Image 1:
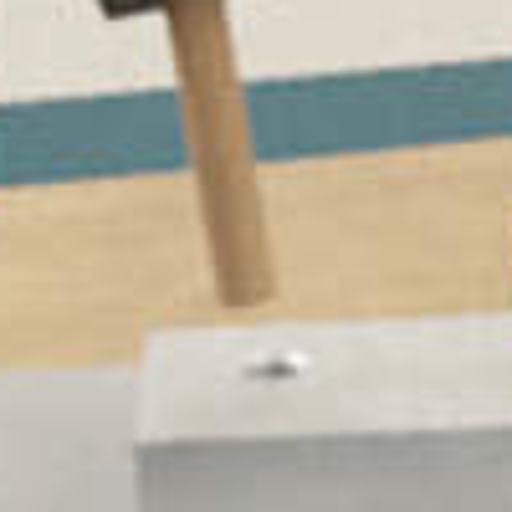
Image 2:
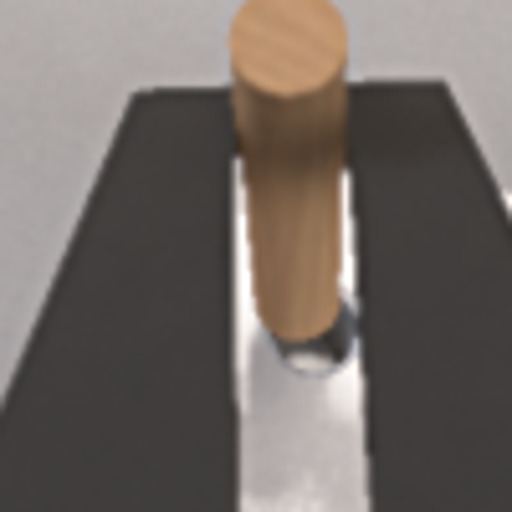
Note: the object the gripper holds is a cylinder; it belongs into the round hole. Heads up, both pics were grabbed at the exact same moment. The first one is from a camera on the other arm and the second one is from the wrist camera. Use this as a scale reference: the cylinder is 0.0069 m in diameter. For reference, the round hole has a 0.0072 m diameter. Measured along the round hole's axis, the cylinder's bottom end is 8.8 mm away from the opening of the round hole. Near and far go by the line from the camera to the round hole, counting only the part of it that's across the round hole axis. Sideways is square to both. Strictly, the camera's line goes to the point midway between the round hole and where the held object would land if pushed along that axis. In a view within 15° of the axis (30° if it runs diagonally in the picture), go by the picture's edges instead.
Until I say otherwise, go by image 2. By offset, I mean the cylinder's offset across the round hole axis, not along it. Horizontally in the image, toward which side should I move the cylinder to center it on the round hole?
The right.

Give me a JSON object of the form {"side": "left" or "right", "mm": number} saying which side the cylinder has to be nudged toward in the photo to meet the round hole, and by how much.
{"side": "right", "mm": 2.3}

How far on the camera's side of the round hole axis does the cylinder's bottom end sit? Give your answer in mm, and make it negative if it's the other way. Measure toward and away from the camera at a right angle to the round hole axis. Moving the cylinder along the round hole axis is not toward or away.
1.2

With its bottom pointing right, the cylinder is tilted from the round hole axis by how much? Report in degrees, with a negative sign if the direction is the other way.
7

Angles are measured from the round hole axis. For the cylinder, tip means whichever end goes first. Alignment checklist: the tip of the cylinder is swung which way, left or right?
right

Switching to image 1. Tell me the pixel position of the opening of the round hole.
(273, 366)

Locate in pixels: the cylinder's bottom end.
(248, 298)

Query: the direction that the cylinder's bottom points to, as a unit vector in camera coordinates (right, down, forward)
[0.17, 0.96, 0.23]

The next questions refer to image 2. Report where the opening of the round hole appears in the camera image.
(315, 326)

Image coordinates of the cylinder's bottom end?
(296, 297)

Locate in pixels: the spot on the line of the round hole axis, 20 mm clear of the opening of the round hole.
(349, 251)

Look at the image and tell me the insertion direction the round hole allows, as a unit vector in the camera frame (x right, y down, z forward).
[-0.16, 0.42, 0.89]

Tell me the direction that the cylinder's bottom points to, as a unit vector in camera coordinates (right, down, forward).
[-0.03, 0.42, 0.90]

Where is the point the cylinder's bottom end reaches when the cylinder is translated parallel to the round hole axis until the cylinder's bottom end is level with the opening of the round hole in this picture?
(284, 328)

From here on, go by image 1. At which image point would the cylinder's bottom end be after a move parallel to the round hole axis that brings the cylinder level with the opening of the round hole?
(251, 369)
